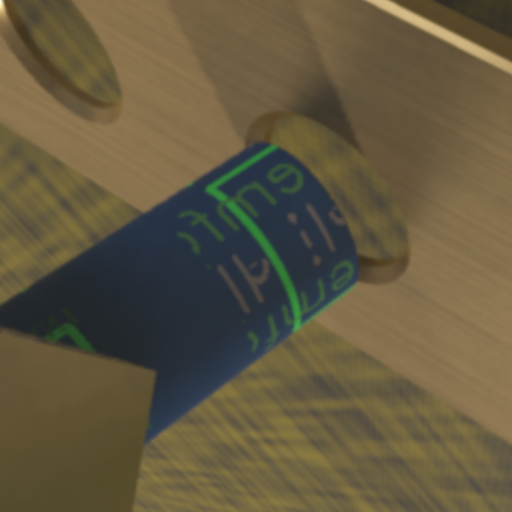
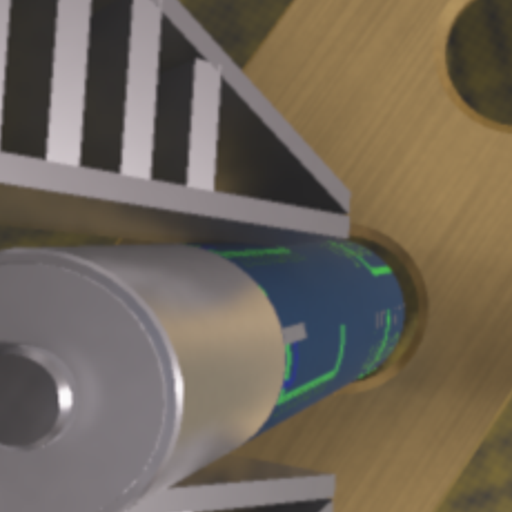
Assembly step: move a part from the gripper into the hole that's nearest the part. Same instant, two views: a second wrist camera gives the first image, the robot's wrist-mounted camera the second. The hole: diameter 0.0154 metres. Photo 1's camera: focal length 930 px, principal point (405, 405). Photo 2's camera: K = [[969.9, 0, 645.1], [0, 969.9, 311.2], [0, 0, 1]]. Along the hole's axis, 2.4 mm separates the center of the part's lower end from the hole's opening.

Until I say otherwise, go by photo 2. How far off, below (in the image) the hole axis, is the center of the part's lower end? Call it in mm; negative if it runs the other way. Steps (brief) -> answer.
Leading end at (333, 310), hole at (340, 308)
Gap along the axis ≈ 2.4 mm
Pushed straight in, it lands at (337, 311)
Its miss has a component of 3.5 px down in the image
Scale that way ≈ 9.76 px/mm
Offset = 3.5 / 9.76 = 0.4 mm
Final answer: 0.4
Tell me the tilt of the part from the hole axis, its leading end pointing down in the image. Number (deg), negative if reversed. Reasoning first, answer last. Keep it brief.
Leading end at (333, 310)
50 mm back along its center line: (29, 395)
If it were straight, that would be at (131, 255)
The difference has a component of 140.2 px down in the image
At about 20.59 px/mm, that's 140.2 / 20.59 = 6.8 mm
Its tail end leans asin(6.8 / 50) = 8° that way, so its leading end points up in the image
Final answer: -8
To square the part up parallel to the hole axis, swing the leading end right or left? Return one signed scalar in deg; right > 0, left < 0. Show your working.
Leading end at (333, 310)
50 mm back along its center line: (29, 395)
If it were straight, that would be at (131, 255)
The difference has a component of 103.6 px left
At about 21.91 px/mm, that's 103.6 / 21.91 = 4.7 mm
Its tail end leans asin(4.7 / 50) = 5° that way, so its leading end points right
Final answer: -5
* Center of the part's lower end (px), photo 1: (303, 217)
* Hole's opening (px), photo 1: (325, 203)
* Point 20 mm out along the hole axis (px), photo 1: (162, 363)
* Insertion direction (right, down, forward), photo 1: [0.58, -0.70, 0.42]
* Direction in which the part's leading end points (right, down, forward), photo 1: [0.71, -0.60, 0.38]
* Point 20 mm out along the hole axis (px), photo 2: (294, 294)
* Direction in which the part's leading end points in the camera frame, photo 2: [-0.03, -0.08, 1.00]
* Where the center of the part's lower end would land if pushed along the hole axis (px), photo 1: (321, 200)
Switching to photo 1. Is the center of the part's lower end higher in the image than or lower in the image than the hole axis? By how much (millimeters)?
Higher, 0.4 mm
